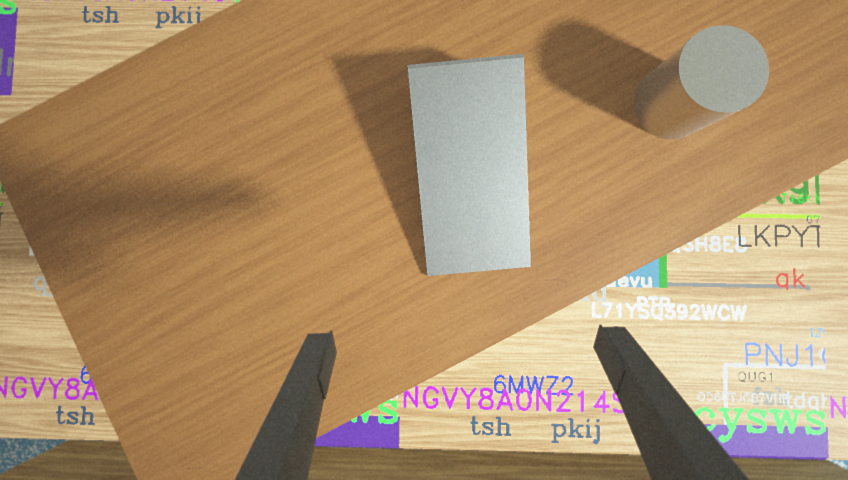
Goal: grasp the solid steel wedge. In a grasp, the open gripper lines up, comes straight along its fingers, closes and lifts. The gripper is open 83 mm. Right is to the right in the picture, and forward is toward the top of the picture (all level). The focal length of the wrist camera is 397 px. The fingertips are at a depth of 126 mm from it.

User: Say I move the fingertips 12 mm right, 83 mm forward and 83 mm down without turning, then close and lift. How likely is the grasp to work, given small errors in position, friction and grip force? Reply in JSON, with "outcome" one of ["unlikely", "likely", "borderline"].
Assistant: {"outcome": "borderline"}

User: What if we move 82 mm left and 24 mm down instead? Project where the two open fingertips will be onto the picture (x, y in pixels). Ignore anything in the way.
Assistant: [137, 328] and [352, 323]

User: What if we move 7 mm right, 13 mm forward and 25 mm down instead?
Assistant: [369, 294] and [587, 288]

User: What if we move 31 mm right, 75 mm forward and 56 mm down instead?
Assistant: [430, 156] and [608, 151]
